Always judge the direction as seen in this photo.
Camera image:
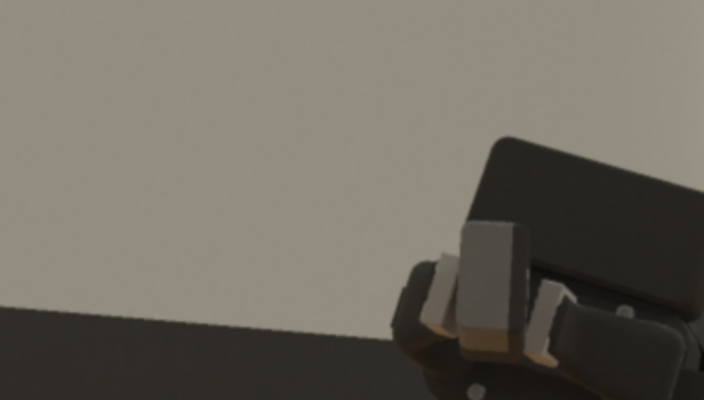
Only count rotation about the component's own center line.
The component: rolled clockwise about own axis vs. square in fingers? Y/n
No
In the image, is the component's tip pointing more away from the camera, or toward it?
Toward
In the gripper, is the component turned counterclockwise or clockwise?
Counterclockwise
